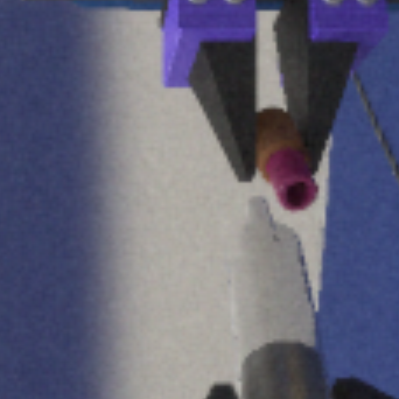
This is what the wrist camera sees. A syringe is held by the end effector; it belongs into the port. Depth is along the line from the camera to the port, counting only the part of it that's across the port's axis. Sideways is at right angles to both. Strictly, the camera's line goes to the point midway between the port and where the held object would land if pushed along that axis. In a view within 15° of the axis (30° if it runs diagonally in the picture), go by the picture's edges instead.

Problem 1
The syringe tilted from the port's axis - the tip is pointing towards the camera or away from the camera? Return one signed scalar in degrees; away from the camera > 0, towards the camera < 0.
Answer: 0
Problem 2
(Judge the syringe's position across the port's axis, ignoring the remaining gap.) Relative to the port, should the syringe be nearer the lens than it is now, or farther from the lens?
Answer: Farther
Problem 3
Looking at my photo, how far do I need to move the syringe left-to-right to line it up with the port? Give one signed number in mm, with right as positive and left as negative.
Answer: +8.3 mm
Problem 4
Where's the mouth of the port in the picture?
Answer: (298, 194)
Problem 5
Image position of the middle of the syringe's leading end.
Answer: (255, 205)
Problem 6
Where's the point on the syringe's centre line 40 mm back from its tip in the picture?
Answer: (279, 355)
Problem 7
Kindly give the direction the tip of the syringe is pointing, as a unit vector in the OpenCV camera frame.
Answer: [0.11, -0.37, 0.92]
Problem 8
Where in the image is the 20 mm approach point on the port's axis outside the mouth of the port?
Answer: (321, 248)
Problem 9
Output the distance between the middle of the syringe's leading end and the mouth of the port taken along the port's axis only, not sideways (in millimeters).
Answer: 16.4 mm
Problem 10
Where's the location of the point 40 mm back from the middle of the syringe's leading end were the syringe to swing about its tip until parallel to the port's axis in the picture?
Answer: (302, 346)
